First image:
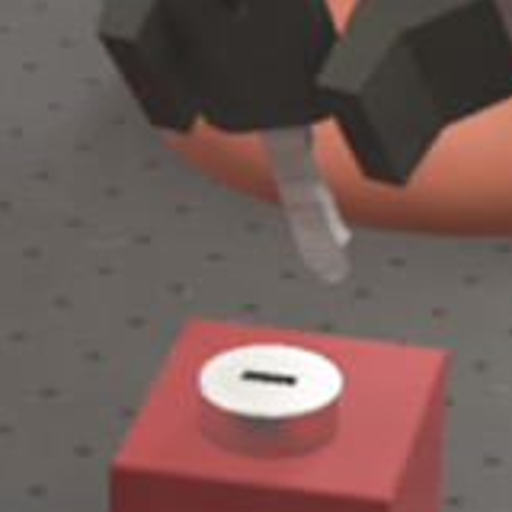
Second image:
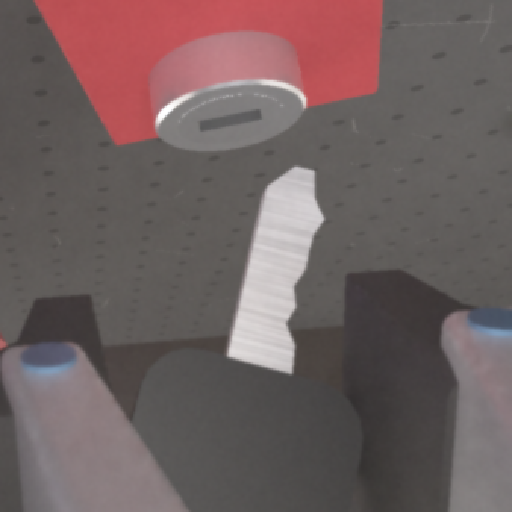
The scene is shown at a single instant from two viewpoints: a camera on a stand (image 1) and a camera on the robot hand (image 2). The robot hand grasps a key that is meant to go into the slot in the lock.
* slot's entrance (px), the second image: (229,120)
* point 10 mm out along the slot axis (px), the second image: (242,195)
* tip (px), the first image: (338,276)
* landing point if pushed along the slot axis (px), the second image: (284,77)
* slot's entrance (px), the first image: (269,378)
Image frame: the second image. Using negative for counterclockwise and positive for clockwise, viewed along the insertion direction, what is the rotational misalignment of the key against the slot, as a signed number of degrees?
+16°
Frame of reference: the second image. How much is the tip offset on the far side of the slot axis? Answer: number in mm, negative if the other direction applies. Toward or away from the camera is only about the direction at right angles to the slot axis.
-8.1
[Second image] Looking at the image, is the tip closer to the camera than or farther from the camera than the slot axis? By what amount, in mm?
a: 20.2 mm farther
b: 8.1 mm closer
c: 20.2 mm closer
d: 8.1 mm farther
b
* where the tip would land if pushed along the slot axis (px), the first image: (335,357)
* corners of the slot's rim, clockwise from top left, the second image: (197,121), (259,108), (262,119), (201,131)
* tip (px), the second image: (302,172)
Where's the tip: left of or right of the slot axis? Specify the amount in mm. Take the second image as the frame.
6.9 mm right
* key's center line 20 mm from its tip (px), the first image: (289,138)
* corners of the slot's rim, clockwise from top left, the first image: (244,369), (300,376), (295,387), (238,380)
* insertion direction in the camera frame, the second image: [-0.08, -0.94, 0.34]
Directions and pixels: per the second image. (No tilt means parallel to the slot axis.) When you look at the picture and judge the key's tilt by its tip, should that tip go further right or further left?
The tip should go further left.
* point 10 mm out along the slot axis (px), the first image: (272,309)
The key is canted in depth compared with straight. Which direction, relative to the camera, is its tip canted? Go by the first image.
Toward the camera
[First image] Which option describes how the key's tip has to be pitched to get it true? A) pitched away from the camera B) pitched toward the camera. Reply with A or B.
A
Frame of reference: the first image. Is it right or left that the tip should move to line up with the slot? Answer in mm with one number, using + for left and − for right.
8.4
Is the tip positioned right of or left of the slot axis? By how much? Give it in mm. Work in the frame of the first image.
8.4 mm right
